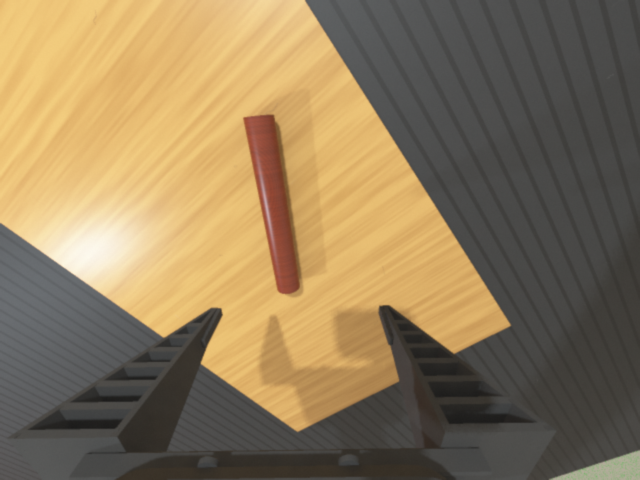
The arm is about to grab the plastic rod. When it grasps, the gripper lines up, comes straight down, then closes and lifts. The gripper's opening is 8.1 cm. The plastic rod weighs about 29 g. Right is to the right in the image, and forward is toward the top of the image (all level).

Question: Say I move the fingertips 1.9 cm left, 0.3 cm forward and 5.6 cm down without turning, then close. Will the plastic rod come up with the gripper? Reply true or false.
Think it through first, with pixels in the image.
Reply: Open fingertips: [221, 255] and [334, 253]
Their height above the table: 1.6 cm
Way in: clear.
The fingers overlap it by 0.3 cm from their tips.
They meet a corner or a slope.
That's too steep for friction to hold.
Answer: false

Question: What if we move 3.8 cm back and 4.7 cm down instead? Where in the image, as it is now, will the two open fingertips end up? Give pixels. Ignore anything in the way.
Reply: [252, 308] and [360, 307]

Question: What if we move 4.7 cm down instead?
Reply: [245, 265] and [363, 263]

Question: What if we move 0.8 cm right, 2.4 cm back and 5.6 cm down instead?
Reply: [263, 286] and [370, 285]

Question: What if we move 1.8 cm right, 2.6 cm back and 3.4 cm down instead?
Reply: [272, 307] and [390, 305]

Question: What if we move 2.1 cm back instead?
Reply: [228, 340] and [374, 338]

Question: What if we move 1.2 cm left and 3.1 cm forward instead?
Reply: [186, 258] and [359, 255]

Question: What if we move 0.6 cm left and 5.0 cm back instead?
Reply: [226, 377] and [360, 375]

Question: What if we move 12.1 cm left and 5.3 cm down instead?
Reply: [77, 261] and [191, 259]
